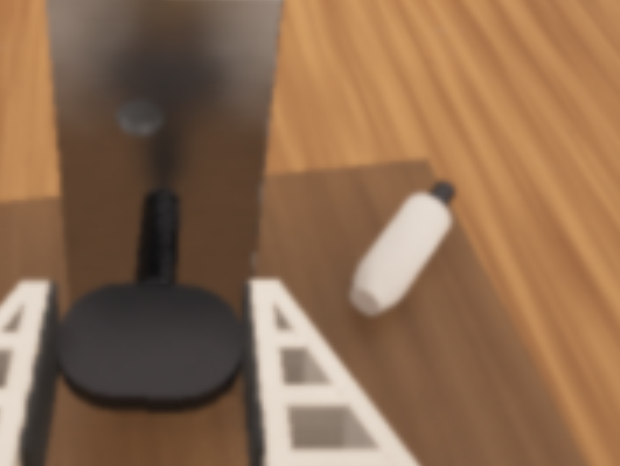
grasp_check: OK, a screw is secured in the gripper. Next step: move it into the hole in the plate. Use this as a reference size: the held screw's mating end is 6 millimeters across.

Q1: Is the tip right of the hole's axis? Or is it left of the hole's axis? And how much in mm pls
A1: 4 mm right

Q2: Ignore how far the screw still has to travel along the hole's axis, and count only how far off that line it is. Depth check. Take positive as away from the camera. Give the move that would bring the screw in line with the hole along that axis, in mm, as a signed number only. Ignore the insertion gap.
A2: -14

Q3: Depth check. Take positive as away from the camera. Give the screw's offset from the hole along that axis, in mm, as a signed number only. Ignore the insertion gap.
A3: +14

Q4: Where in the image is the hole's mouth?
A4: (139, 118)

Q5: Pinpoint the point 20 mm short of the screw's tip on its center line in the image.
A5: (153, 309)

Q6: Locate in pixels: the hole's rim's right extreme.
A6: (162, 119)

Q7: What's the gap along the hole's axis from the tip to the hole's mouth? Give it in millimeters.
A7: 3 mm

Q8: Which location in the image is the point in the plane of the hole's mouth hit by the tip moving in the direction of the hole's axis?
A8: (162, 187)

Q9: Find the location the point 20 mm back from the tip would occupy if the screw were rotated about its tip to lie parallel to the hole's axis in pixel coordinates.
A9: (155, 311)
